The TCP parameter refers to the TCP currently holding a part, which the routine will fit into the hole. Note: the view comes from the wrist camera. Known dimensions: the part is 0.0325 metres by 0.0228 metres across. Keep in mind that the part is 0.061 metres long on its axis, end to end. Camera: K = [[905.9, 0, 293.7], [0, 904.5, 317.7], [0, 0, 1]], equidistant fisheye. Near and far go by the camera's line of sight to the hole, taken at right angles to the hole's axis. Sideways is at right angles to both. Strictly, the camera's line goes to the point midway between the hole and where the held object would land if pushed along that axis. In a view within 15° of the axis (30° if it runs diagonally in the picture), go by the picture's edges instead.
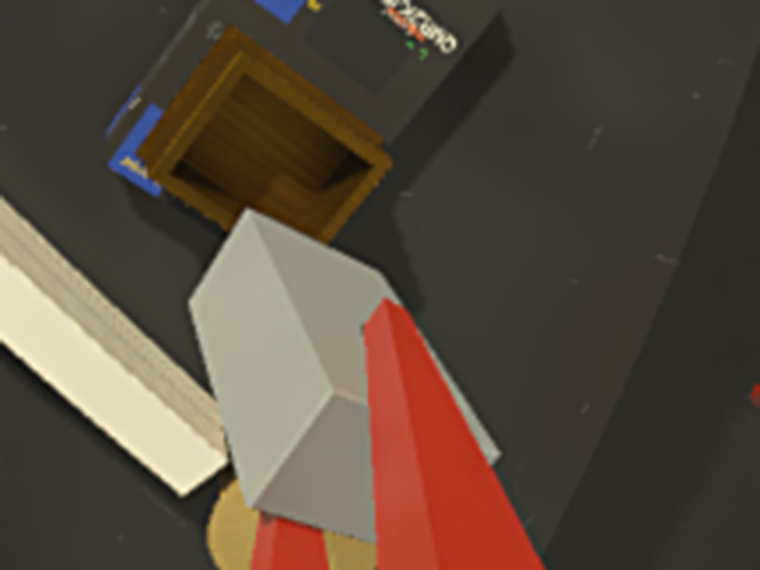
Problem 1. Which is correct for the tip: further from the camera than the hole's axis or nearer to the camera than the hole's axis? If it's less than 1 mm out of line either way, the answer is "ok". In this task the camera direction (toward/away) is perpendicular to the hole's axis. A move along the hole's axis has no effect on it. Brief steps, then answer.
Tip at (285, 286), hole at (273, 169)
Gap along the axis ≈ 39.3 mm
Pushed straight in, it lands at (260, 217)
Its miss has a component of 39.0 px further from the camera
Scale that way ≈ 3.9 px/mm
Offset = 39.0 / 3.9 = 10.0 mm
Final answer: Further
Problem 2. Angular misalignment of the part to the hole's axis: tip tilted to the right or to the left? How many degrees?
Left, 2 degrees
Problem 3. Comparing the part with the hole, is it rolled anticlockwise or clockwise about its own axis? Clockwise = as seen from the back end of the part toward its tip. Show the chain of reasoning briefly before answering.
Across its tip, its midline runs from (258, 328) to (314, 242)
Matched to the hole, that would run from (253, 326) to (319, 245)
So it's rolled about 6° anticlockwise
Final answer: Anticlockwise
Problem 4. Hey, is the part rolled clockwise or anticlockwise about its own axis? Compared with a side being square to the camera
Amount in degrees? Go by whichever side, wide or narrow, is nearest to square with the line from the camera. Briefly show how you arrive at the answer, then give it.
Across its tip, its midline runs from (258, 328) to (314, 242)
Square to the camera, that would run from (236, 309) to (334, 263)
So it's rolled about 36° anticlockwise
Final answer: Anticlockwise, 36 degrees
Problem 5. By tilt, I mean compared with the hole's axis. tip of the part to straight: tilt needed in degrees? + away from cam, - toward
+5°
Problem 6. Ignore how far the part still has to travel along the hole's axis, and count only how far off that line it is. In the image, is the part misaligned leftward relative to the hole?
Yes
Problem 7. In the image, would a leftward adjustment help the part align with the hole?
No
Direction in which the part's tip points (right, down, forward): [-0.23, -0.50, 0.83]
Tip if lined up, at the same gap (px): (302, 230)
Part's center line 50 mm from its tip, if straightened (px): (336, 424)
